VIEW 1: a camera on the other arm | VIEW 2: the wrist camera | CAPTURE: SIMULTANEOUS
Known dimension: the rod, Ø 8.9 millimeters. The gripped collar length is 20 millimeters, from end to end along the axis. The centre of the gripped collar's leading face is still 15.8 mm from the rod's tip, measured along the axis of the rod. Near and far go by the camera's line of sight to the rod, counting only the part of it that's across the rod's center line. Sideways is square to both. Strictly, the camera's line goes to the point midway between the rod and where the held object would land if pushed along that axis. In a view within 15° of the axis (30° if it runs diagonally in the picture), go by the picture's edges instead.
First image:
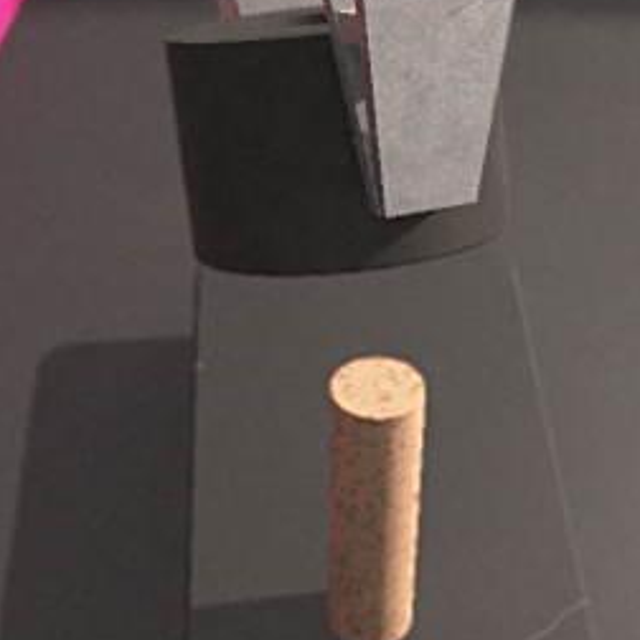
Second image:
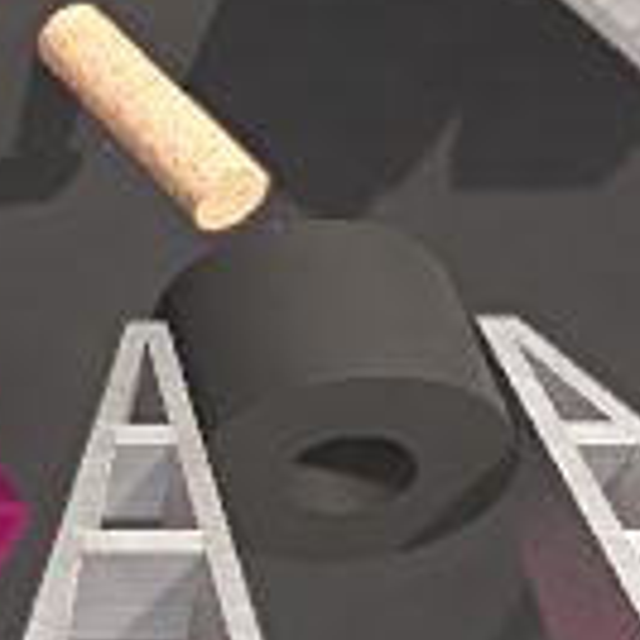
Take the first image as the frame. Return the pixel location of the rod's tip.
[377, 387]
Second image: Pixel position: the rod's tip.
[231, 198]
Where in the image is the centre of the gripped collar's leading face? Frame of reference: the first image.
[351, 236]
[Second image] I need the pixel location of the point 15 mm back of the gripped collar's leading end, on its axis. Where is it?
[335, 435]
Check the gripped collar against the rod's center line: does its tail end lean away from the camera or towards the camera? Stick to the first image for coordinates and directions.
away
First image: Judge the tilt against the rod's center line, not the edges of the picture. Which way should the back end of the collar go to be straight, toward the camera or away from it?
Toward the camera, by 23°.
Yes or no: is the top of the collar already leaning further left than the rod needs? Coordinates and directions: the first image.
yes
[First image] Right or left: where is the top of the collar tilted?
left
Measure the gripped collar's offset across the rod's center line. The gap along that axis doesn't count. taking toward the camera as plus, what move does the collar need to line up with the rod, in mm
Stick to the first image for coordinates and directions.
+2.6 mm
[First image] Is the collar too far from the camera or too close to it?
Too far from the camera, by 2.6 mm.
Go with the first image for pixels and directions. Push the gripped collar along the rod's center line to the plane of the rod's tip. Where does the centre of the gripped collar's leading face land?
[348, 369]
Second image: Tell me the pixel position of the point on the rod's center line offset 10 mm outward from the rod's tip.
[290, 258]
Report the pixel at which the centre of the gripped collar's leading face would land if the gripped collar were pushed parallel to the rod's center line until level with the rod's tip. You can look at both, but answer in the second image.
[202, 218]
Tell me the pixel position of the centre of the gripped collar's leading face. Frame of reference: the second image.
[296, 317]
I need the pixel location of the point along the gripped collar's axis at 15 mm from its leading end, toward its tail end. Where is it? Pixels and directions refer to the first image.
[333, 70]
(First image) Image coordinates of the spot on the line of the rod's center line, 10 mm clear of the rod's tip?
[380, 304]
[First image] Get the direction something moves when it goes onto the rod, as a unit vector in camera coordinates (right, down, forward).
[0.00, 0.77, 0.64]
